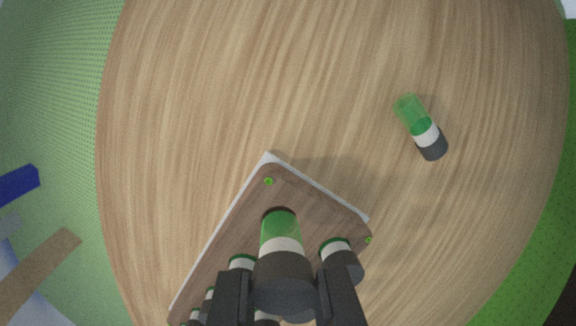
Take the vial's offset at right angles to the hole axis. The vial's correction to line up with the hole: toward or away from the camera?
Away

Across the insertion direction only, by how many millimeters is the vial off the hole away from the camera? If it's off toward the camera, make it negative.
-5.1 mm
